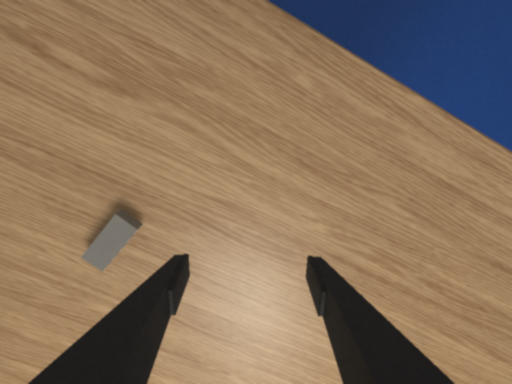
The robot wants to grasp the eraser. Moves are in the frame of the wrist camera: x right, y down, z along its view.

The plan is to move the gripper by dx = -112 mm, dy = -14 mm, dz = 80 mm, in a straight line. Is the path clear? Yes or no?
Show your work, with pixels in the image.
Path of the gripper's tip: [248, 265] to [106, 219]
Height above the table: 121 mm to 39 mm
Nothing is in the way.
Answer: Yes

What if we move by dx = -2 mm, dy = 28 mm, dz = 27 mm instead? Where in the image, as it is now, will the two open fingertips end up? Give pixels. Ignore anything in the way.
[198, 300] and [294, 301]

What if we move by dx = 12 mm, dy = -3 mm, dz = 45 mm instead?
[226, 241] and [311, 242]

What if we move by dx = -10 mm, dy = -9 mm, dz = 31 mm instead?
[185, 234] and [279, 236]

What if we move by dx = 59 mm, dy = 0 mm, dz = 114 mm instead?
[287, 230] and [348, 231]

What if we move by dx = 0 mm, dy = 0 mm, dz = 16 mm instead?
[197, 256] and [300, 257]

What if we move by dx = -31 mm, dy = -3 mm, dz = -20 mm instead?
[97, 271] and [237, 273]

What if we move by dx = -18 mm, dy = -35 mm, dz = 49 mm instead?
[180, 191] and [264, 193]
